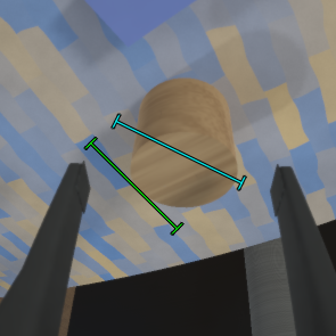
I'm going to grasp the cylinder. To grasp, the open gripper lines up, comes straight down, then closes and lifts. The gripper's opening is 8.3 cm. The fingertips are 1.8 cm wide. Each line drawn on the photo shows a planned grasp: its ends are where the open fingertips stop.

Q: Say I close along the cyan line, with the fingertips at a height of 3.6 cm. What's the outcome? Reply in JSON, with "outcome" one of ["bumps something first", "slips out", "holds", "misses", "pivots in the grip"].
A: {"outcome": "holds"}
